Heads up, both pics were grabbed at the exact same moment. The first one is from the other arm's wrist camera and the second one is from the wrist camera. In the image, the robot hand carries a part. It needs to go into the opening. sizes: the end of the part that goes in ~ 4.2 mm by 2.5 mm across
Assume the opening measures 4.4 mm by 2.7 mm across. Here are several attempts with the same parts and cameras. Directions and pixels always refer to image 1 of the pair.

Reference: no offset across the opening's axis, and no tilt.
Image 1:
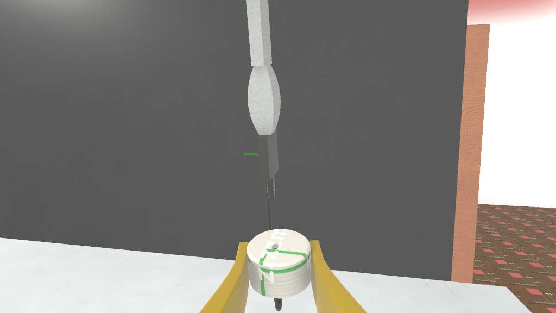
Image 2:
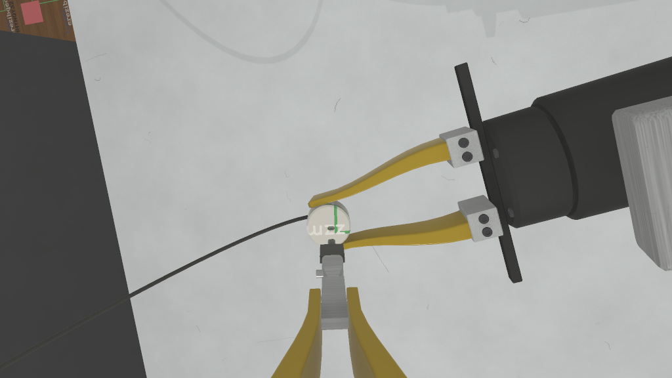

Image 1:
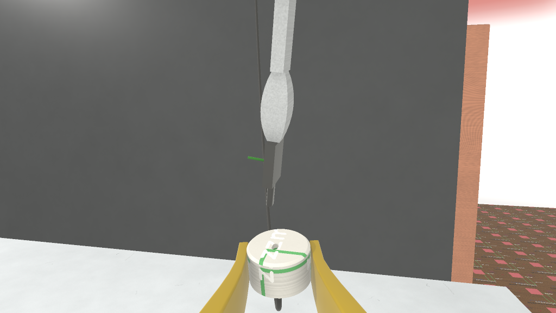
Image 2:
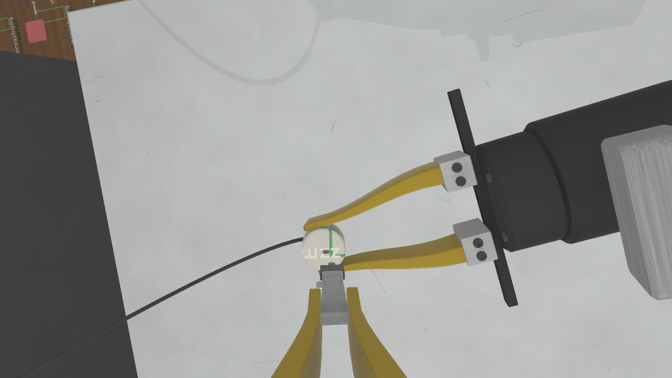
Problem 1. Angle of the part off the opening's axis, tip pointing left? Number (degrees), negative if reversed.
+8
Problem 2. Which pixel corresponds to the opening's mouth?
[275, 246]

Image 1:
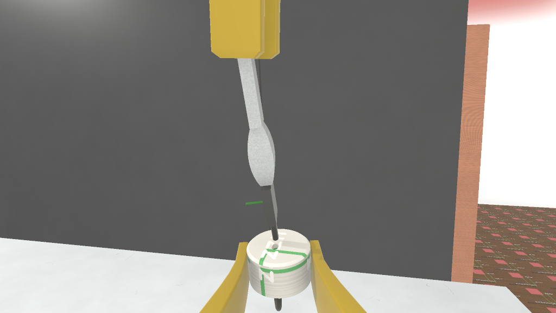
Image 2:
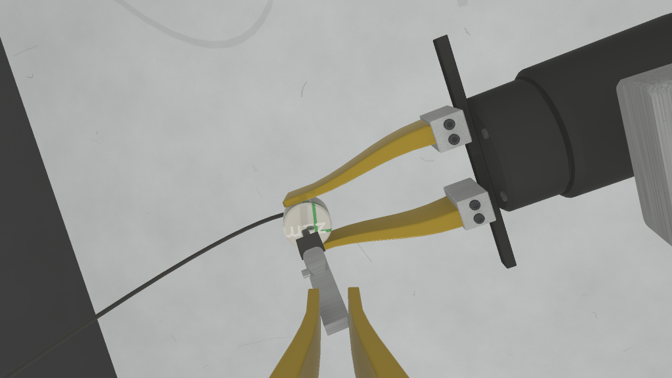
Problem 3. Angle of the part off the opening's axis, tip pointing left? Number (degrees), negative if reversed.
-4
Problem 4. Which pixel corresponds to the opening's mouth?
[275, 246]

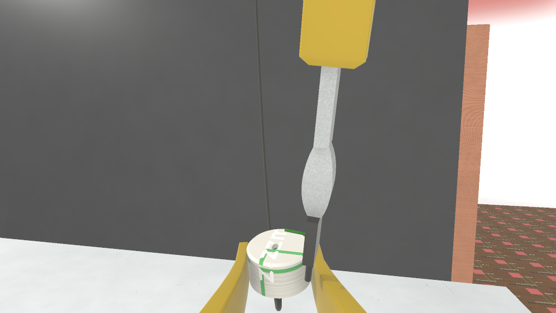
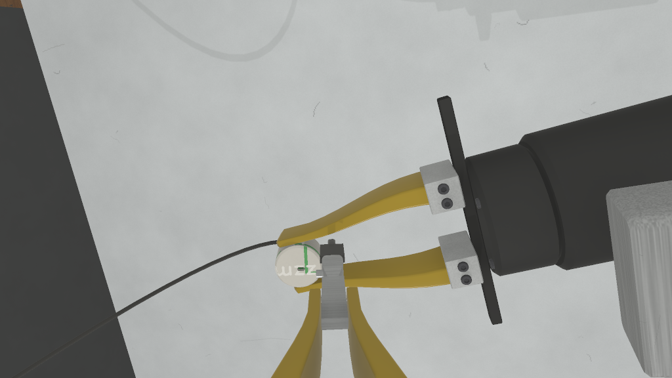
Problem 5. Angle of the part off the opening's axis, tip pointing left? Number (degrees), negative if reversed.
+7
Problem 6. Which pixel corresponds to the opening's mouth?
[275, 246]

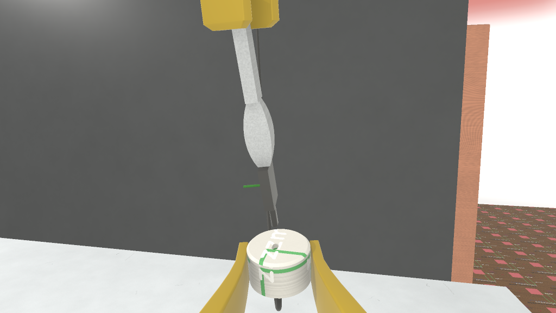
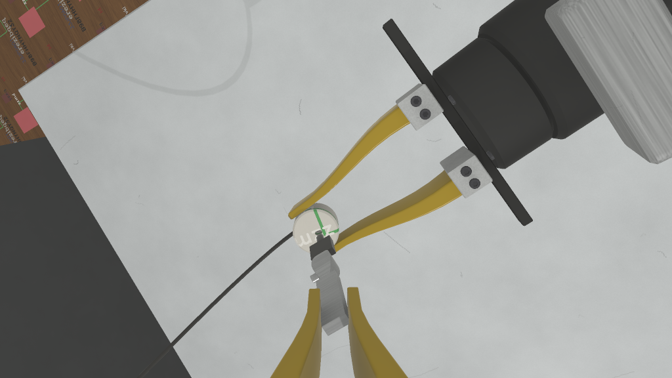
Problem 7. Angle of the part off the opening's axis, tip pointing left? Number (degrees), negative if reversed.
-5
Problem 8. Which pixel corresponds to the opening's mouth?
[275, 246]
